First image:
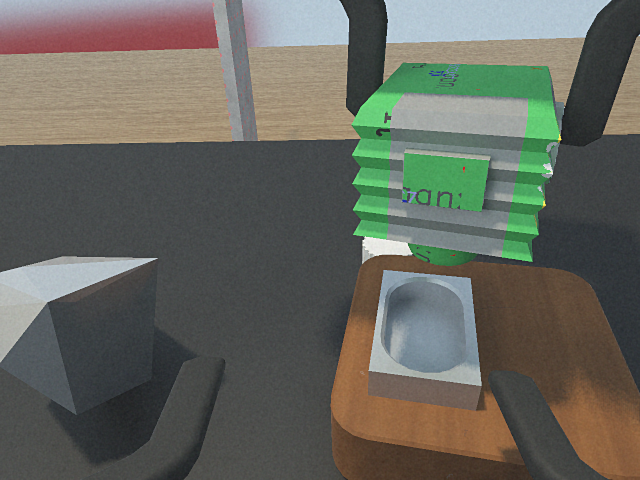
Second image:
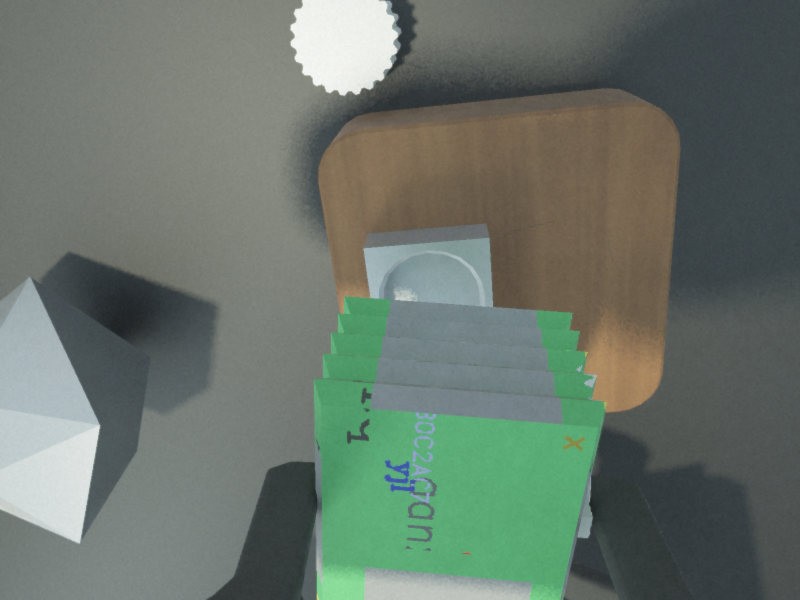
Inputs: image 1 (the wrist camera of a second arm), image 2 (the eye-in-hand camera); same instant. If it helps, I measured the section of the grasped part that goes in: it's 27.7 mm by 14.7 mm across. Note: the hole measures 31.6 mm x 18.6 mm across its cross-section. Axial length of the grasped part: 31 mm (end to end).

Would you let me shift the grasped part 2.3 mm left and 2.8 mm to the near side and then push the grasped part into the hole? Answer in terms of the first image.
Not yet. Twist the grasped part 9 degrees counterclockwise, as seen from its back end. Then make that move, and push it straight in.
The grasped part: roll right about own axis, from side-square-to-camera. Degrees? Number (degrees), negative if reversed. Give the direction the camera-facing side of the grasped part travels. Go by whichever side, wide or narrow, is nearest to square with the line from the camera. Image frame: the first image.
-4
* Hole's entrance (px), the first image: x=425, y=319
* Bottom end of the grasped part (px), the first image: x=447, y=231
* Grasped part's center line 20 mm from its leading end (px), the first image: x=456, y=143
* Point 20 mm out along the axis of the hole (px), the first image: x=433, y=251
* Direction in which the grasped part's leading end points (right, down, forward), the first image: [0.05, 0.84, 0.54]
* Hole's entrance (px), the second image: x=434, y=329
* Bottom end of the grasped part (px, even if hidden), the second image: x=447, y=385
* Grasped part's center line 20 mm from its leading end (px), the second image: x=446, y=468
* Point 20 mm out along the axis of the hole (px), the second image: x=433, y=386
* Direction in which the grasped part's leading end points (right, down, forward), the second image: [0.07, -0.43, 0.90]
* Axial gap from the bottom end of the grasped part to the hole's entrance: 23.9 mm
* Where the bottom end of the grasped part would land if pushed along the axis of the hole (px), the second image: x=446, y=317
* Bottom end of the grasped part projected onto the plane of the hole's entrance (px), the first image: x=435, y=313
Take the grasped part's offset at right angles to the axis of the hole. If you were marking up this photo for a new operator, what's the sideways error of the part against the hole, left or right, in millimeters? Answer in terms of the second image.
Right, 2.3 mm
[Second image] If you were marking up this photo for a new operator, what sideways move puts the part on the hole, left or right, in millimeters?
Left, 2.3 mm
